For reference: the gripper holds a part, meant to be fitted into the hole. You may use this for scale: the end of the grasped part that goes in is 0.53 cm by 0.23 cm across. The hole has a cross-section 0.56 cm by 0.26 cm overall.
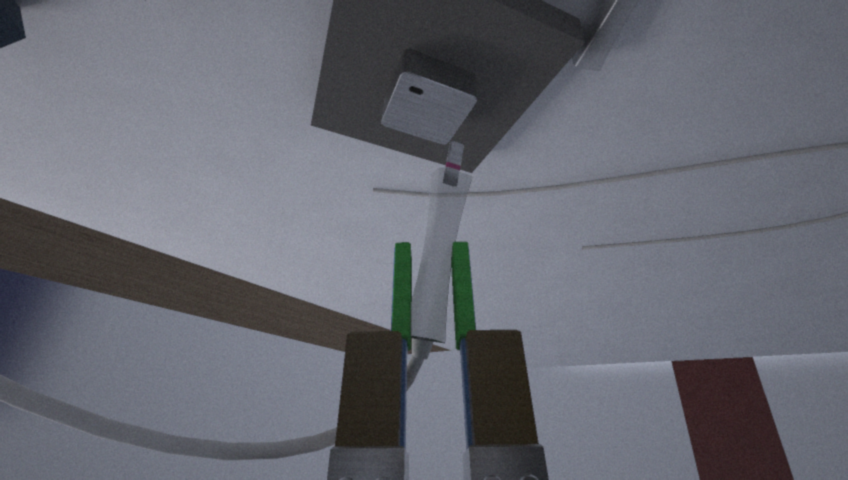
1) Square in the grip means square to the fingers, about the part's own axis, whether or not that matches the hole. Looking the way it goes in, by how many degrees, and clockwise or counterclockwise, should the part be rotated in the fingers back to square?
It should be rotated 21° counterclockwise back to square.
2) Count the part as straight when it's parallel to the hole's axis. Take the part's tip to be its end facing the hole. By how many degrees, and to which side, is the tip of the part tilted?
7° to the right
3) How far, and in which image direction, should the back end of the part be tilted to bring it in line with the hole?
7° to the right
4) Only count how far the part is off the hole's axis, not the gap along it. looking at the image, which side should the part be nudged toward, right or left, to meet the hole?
left
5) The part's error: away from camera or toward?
Toward the camera.
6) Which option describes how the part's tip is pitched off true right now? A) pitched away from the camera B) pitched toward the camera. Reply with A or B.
B
